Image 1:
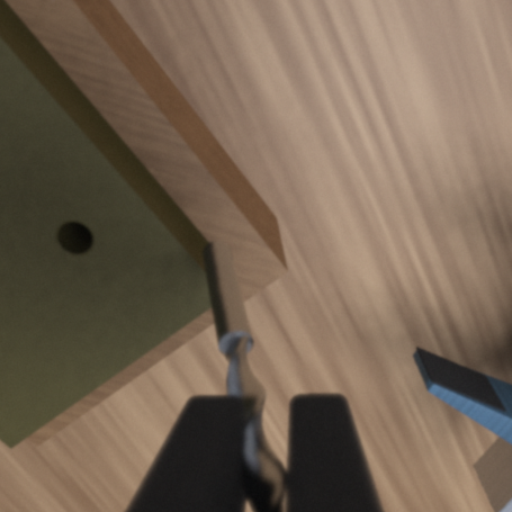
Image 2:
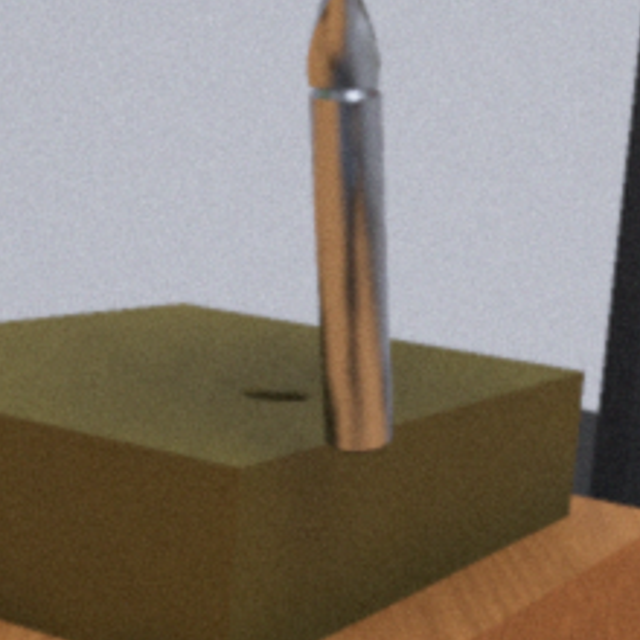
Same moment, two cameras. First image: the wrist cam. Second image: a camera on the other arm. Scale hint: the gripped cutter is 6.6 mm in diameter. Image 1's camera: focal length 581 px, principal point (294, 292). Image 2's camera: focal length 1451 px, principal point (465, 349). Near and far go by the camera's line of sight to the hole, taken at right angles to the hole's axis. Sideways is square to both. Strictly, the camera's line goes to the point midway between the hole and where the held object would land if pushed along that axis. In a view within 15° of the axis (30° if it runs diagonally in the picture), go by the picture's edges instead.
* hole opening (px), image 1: (74, 238)
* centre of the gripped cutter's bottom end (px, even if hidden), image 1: (216, 251)
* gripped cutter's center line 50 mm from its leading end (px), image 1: (249, 408)
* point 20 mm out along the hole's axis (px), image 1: (48, 272)
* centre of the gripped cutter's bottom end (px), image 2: (359, 443)
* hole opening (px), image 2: (276, 394)
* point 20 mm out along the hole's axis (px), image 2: (289, 223)
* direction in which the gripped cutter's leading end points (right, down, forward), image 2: [0.01, 0.94, 0.34]
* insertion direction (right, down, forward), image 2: [-0.09, 0.98, 0.15]
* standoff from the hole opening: 1.7 mm
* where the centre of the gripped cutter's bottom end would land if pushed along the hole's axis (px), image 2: (357, 460)
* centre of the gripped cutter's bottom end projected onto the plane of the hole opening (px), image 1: (216, 249)

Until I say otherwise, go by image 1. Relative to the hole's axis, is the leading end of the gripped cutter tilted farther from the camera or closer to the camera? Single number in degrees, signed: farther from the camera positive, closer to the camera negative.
-6

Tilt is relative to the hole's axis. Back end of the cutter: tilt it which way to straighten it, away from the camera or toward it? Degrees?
Toward the camera, 6°

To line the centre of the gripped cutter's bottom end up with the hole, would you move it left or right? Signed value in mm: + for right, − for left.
-29.9

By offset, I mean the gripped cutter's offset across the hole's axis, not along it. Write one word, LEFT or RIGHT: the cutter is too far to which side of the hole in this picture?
RIGHT

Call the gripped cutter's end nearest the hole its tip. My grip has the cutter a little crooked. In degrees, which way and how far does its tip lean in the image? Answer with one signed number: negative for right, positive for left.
11°

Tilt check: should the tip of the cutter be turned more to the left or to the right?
right

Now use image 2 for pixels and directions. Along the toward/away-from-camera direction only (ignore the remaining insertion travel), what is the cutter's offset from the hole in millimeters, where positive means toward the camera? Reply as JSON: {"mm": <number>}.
{"mm": 30.6}

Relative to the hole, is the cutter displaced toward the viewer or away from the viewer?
Toward the viewer

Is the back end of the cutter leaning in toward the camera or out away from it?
toward

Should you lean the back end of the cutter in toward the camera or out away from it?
away
